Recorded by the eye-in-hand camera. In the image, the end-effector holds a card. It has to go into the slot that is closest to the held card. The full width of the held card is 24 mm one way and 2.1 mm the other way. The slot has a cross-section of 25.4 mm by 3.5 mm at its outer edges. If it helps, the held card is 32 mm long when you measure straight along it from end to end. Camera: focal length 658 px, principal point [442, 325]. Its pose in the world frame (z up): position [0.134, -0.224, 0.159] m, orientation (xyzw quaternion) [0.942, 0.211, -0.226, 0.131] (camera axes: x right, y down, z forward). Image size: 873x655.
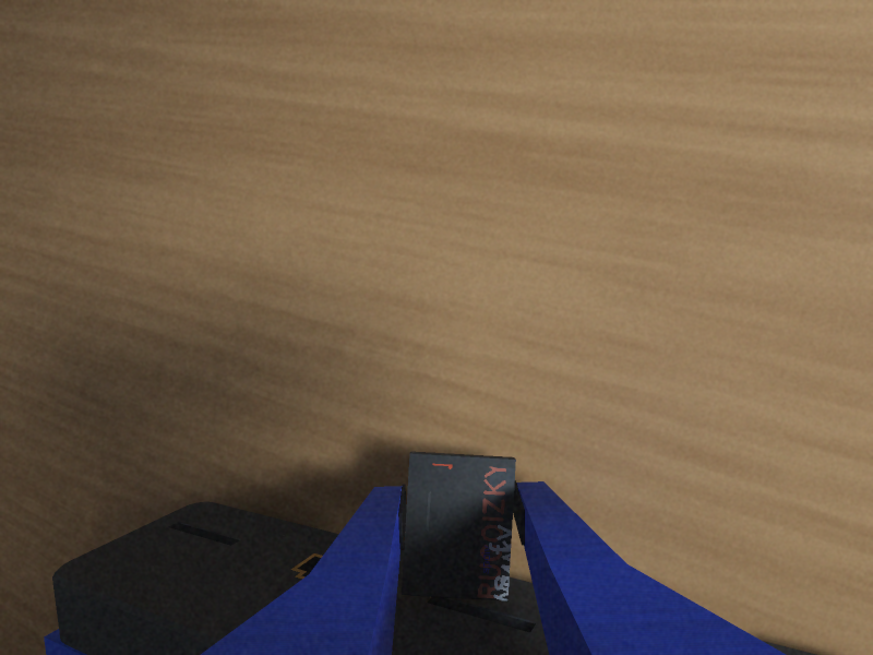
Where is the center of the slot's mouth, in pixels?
[479, 612]

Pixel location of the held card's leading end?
[454, 596]

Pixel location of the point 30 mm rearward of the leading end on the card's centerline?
[462, 463]

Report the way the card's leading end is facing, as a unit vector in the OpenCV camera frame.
[-0.06, 1.00, -0.02]

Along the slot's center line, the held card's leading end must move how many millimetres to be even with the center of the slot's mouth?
2.8 mm

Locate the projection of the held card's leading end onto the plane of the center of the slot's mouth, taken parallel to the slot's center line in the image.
[454, 608]

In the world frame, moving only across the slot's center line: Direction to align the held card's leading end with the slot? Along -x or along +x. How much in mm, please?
+x, 5.1 mm

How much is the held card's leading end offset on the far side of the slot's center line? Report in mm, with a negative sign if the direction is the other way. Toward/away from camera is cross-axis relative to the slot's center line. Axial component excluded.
+1.6

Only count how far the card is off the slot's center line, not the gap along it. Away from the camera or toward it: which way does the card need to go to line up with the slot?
toward

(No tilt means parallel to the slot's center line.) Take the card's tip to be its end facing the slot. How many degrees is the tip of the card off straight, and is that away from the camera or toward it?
10°, toward the camera

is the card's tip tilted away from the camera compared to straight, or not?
no

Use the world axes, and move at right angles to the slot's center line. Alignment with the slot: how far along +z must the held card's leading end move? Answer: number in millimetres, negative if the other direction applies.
-1.1

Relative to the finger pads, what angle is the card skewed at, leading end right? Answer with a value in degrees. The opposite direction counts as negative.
-5

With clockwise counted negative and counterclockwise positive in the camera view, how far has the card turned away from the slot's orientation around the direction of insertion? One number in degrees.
+29°

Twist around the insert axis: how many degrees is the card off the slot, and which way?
29°, counterclockwise

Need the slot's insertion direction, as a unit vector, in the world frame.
[0.42, -0.91, 0.00]

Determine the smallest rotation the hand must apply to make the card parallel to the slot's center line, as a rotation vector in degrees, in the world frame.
[10, 5, 0]

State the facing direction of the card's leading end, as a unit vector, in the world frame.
[0.42, -0.89, 0.19]
